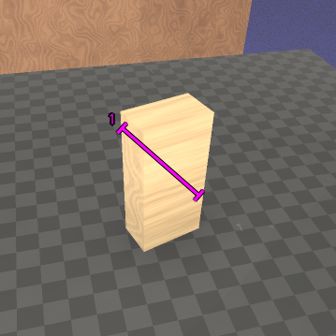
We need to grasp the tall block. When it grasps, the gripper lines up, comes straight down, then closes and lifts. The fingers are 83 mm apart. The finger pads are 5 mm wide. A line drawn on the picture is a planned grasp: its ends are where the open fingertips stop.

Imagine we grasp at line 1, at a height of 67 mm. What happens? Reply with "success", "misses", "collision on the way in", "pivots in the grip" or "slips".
success
